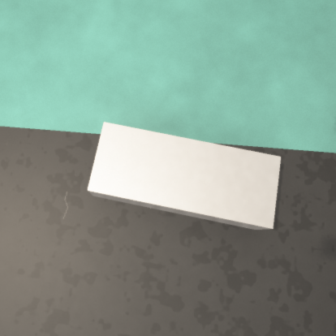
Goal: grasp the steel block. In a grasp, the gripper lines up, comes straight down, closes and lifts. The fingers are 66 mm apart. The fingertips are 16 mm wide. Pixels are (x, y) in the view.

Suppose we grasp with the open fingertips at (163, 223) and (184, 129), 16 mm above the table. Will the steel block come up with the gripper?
Yes.
